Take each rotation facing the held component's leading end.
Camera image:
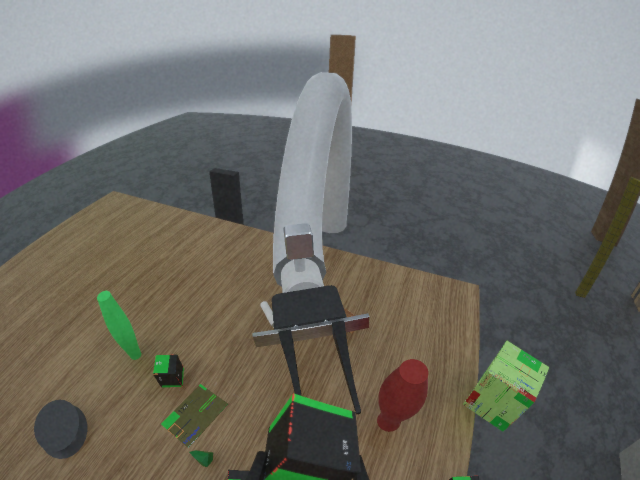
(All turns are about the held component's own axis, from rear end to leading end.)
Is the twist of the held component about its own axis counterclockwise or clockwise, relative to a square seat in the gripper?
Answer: Counterclockwise

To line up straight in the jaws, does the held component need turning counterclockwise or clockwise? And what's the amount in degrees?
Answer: Clockwise, 24°
